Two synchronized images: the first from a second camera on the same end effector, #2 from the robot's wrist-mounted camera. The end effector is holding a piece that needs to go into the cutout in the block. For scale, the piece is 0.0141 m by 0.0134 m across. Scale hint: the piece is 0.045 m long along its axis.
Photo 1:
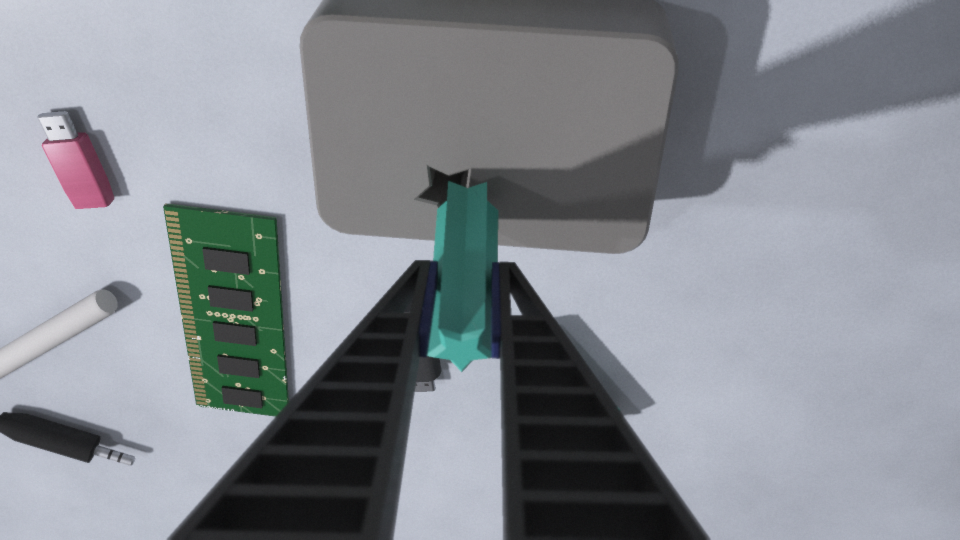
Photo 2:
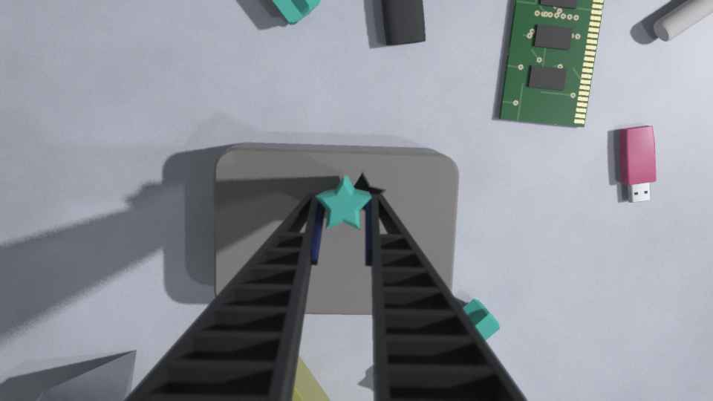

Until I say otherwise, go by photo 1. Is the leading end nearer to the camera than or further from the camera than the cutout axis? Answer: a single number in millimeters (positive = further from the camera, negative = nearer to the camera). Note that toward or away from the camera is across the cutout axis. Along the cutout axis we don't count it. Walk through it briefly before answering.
Leading end at [467, 199], cutout at [448, 192]
Gap along the axis ≈ 2.7 mm
Pushed straight in, it lands at [469, 193]
Its miss has a component of 3.3 px nearer to the camera
Scale that way ≈ 3.63 px/mm
Offset = 3.3 / 3.63 = 0.9 mm
Final answer: -0.9
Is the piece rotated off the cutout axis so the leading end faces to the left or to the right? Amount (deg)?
5 degrees left
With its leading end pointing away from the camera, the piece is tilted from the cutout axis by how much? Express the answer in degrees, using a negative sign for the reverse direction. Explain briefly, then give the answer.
If it were straight, the piece would be seen about 33° from end-on
It's seen about 40° from end-on
Its rear end leans 40 - 33 = 7° further from the camera, so its leading end points nearer to the camera
Final answer: -7
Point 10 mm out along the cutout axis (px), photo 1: [443, 216]
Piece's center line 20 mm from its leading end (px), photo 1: [465, 259]
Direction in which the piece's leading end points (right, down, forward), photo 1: [0.02, -0.70, 0.71]
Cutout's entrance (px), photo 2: [361, 197]
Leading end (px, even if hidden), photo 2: [346, 198]
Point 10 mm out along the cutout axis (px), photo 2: [363, 202]
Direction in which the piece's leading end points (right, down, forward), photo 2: [0.00, -0.04, 1.00]
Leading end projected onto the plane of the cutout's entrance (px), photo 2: [346, 197]
